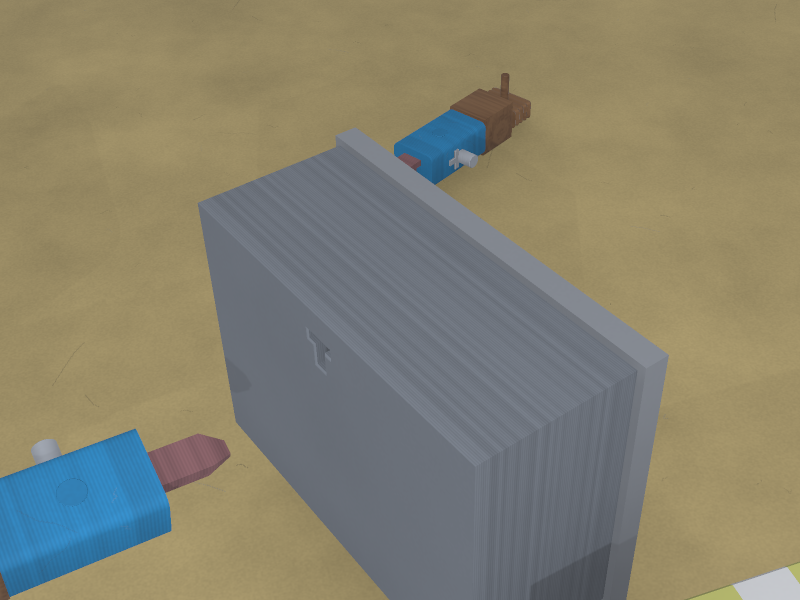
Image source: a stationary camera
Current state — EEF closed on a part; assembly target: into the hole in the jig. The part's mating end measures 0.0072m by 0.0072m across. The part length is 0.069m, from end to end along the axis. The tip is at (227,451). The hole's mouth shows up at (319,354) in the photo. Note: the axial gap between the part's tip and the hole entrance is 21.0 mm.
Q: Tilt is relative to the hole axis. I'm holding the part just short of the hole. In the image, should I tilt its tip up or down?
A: Up
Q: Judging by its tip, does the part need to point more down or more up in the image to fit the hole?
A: up
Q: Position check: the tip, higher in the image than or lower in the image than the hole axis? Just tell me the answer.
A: Lower
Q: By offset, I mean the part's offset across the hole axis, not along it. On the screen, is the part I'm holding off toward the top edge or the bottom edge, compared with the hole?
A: bottom
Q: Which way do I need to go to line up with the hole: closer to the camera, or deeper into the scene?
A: Closer to the camera.
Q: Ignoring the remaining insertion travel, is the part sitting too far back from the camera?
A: Yes.
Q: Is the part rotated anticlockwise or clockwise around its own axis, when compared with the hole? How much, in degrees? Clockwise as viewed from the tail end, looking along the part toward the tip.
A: Clockwise, 15 degrees
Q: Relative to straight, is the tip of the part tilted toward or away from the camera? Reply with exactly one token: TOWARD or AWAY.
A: TOWARD
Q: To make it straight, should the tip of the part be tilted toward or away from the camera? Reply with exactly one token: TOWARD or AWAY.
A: AWAY
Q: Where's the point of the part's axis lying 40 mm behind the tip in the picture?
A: (5,537)
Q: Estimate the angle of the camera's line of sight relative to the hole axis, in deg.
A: 69 degrees
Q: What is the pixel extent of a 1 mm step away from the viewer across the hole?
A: 2.0
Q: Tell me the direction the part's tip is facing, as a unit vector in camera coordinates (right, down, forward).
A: [0.87, -0.31, 0.39]
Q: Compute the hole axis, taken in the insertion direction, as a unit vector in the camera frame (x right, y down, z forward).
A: [0.81, -0.40, 0.44]
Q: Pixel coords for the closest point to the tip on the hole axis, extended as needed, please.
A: (218,404)
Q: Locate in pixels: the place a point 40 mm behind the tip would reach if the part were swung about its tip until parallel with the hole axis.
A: (15,561)
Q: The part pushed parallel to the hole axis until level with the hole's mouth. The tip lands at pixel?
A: (324,400)
